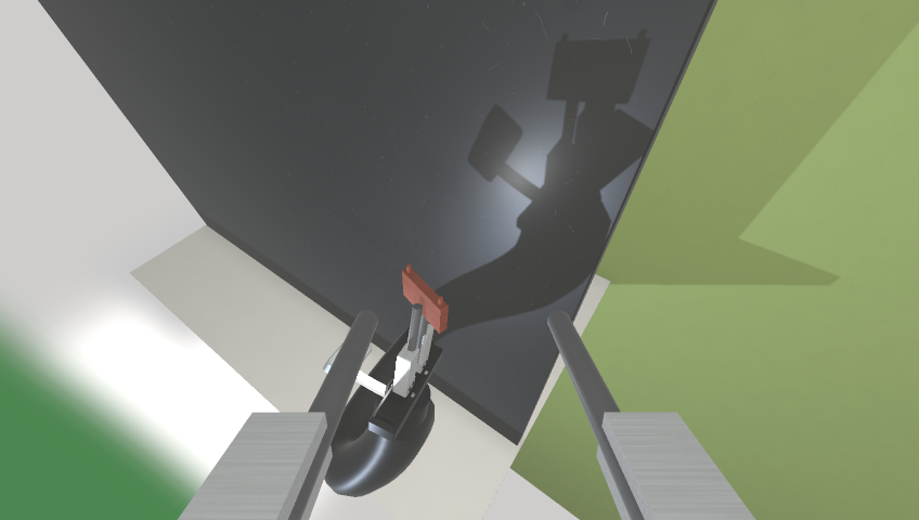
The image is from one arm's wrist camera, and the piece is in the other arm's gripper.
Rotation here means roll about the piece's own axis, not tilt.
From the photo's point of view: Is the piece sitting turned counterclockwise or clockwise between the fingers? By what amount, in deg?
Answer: Clockwise, 27°

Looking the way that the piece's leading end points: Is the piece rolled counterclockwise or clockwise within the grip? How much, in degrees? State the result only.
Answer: Counterclockwise, 27°

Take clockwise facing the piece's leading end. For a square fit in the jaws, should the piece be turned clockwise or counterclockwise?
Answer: Counterclockwise
